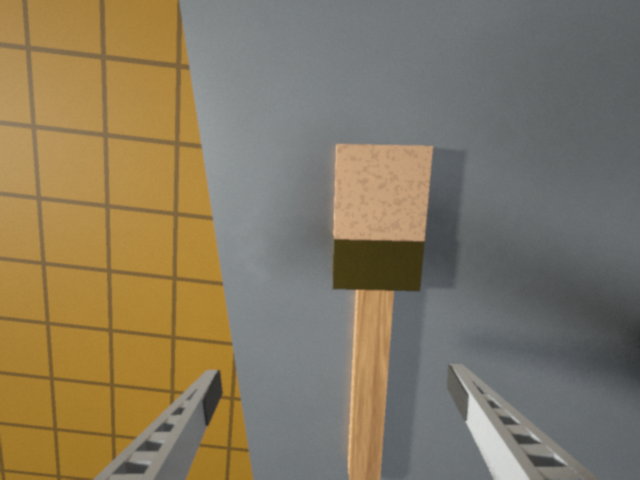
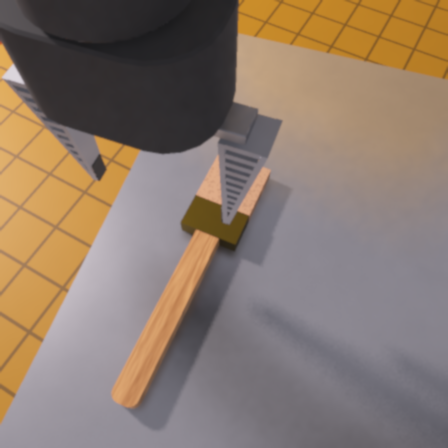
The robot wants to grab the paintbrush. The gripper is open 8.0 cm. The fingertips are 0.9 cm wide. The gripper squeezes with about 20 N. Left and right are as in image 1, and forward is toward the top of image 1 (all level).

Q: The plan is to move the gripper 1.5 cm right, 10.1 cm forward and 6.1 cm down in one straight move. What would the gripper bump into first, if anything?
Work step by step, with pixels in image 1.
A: Path of the gripper's tip: (333, 378) to (364, 101)
Height above the table: 7.0 cm to 0.9 cm
Nothing is in the way.
Answer: Nothing

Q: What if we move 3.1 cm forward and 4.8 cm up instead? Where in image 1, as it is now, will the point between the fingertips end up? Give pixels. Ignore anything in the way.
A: (339, 391)

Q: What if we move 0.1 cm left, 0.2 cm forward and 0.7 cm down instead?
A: (330, 362)

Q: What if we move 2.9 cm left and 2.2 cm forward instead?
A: (250, 322)

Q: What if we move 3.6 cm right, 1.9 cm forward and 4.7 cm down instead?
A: (408, 282)

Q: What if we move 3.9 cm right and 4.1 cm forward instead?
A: (454, 270)

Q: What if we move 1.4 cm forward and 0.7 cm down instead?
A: (333, 331)

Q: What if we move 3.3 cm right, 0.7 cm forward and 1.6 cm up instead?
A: (442, 392)

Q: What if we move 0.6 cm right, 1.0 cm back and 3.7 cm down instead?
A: (344, 348)
